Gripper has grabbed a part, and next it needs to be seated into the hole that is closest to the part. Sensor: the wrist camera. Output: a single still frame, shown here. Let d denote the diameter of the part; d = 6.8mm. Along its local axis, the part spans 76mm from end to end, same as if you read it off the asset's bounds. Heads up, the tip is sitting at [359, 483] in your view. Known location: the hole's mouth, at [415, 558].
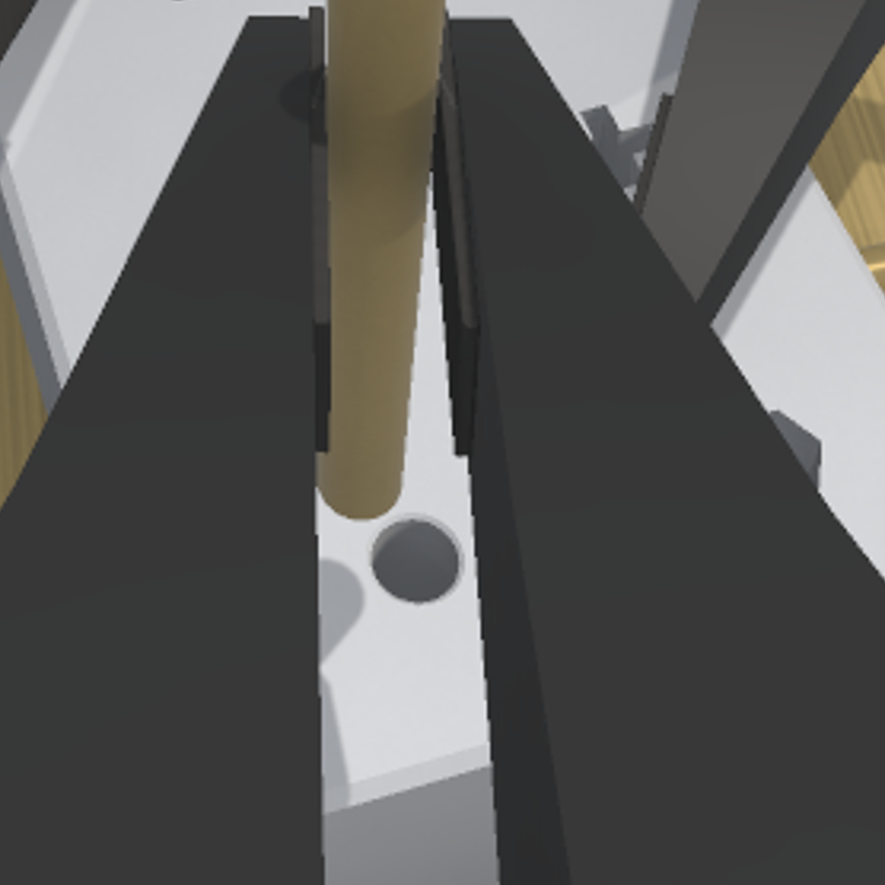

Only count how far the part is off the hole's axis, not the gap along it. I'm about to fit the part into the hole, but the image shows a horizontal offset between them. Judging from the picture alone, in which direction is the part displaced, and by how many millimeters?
Left, 5.0 mm.
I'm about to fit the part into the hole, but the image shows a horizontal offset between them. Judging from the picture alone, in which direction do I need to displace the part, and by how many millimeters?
Right, 5.0 mm.
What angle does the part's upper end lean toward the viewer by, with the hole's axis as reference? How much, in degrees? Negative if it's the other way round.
0
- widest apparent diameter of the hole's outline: 90 px
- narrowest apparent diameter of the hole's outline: 81 px
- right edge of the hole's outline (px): [459, 564]
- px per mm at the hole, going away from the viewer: 11.1
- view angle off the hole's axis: 24°
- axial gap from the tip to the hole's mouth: 15.2 mm
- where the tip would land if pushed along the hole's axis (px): [355, 560]
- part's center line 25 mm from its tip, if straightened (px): [367, 332]
